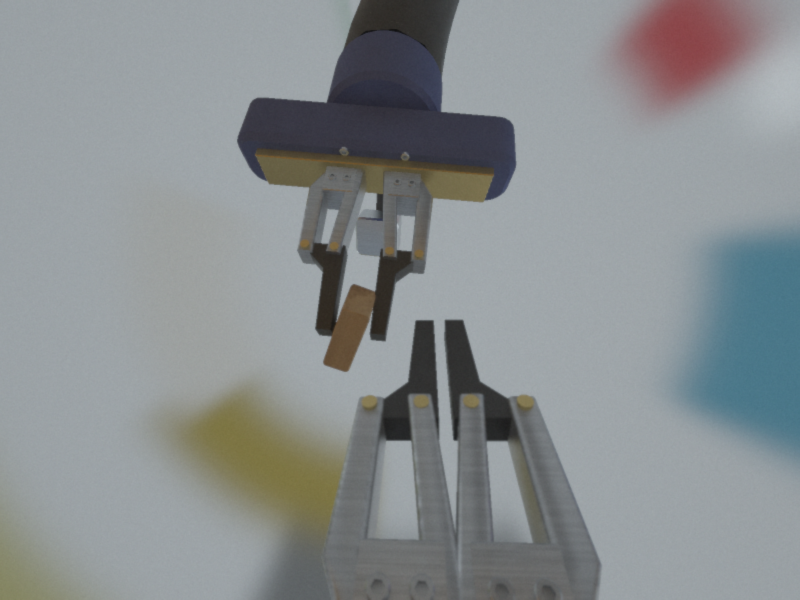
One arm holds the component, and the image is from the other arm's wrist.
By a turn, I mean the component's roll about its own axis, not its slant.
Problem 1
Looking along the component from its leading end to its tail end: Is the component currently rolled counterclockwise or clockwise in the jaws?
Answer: Clockwise
